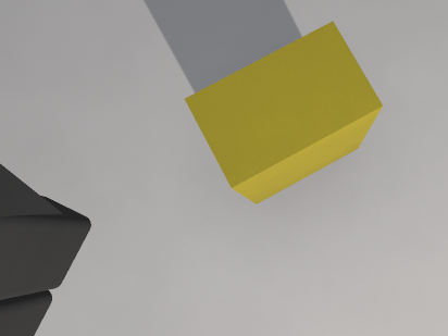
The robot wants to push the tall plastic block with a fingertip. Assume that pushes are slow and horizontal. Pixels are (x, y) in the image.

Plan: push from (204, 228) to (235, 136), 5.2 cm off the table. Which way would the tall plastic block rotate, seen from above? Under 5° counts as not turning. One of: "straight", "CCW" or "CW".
CW
